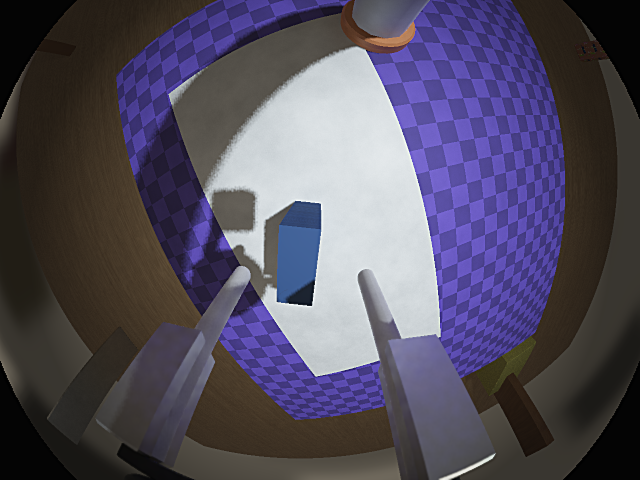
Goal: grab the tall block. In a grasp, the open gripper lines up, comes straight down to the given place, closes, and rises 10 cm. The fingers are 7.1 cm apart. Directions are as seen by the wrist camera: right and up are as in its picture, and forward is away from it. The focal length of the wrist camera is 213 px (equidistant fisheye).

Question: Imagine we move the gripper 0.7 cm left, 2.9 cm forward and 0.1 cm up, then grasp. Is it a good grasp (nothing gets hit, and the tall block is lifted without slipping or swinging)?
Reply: Yes

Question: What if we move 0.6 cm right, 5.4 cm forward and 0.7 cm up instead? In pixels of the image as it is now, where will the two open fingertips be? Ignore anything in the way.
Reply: (275, 257) and (353, 258)

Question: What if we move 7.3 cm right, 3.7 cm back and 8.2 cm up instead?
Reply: (369, 128) and (474, 148)
